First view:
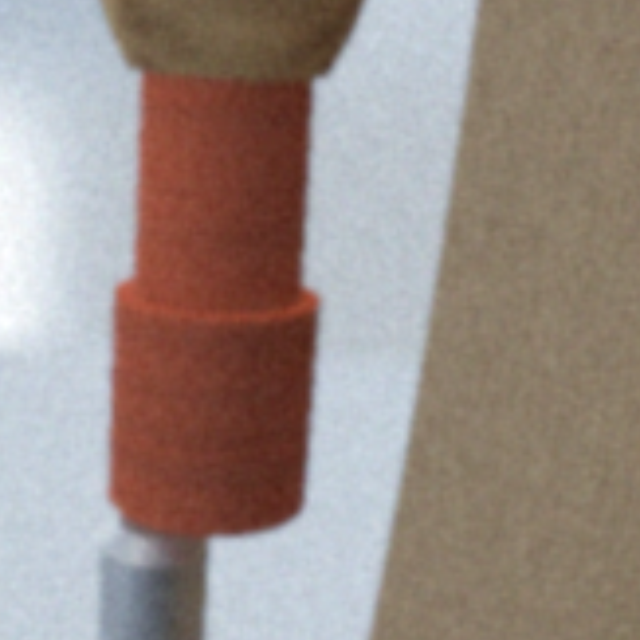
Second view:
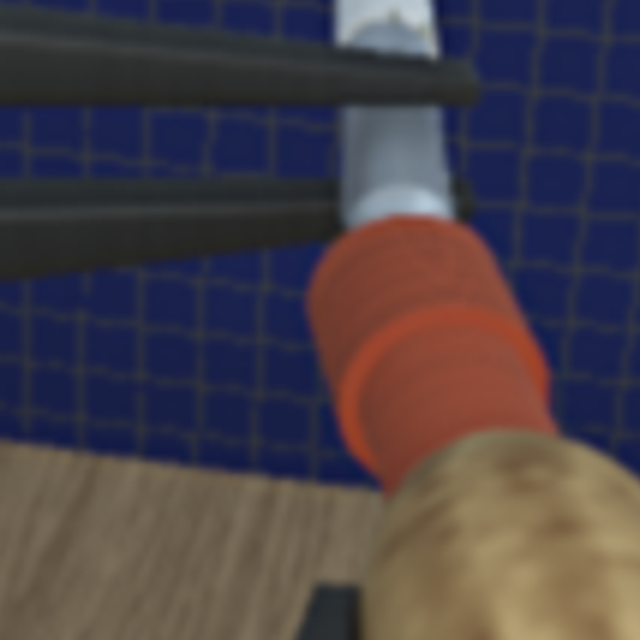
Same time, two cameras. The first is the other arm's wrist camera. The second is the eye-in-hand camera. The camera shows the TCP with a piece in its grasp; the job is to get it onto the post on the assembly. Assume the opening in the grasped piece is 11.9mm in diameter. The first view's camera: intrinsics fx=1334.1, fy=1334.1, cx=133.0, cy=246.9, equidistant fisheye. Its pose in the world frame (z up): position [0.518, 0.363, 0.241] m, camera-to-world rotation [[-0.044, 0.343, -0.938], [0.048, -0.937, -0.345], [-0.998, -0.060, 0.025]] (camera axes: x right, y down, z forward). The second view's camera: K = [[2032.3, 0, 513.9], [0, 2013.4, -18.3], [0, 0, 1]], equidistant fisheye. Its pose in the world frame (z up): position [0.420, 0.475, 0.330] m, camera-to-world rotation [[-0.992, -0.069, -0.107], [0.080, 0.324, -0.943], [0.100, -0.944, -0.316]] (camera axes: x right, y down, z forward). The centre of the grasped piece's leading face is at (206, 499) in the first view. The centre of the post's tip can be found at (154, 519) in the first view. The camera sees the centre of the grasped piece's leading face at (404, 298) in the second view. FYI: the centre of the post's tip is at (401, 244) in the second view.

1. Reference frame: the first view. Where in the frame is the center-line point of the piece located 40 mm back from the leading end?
(227, 83)

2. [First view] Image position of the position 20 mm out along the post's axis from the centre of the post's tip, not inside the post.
(158, 331)

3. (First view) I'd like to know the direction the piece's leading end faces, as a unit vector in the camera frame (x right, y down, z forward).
[-0.04, 0.98, 0.20]

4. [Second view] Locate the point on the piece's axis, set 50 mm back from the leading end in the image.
(519, 584)

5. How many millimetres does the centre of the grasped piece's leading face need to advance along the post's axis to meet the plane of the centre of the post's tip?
2 mm

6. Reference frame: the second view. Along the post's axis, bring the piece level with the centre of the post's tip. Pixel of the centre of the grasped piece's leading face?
(403, 289)

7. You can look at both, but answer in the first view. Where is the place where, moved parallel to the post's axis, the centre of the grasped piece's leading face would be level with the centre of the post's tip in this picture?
(205, 517)

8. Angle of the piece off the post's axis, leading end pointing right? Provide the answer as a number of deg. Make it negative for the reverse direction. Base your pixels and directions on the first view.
-1

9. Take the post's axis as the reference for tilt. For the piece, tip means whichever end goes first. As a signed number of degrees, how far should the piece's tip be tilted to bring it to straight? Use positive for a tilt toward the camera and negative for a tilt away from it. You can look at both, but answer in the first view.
-8°

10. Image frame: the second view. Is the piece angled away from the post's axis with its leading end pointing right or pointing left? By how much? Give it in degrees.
Left, 8°

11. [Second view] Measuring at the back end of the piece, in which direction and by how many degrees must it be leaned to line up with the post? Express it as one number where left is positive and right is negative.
+8°
